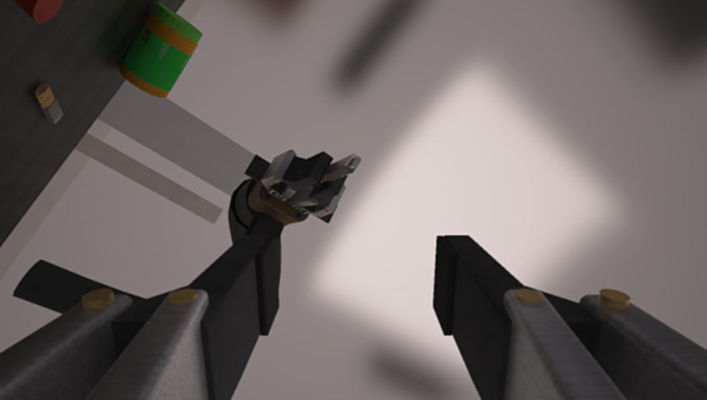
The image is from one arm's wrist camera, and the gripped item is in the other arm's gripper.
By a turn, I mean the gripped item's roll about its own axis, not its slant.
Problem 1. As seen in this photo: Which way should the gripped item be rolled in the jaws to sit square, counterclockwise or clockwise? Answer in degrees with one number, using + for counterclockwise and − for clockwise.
+7.8
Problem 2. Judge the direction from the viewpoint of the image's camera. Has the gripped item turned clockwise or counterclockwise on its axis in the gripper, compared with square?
Clockwise
